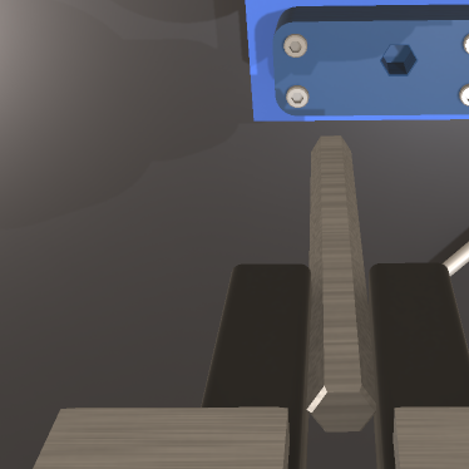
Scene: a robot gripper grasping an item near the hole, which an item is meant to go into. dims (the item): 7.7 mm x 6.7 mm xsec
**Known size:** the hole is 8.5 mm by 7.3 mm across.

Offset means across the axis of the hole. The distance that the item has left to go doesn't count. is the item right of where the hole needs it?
no
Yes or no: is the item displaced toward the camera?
No
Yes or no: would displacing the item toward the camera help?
Yes
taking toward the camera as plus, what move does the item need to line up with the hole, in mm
+4 mm
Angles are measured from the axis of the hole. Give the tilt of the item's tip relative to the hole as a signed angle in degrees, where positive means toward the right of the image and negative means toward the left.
-2°
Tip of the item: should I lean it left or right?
Right.
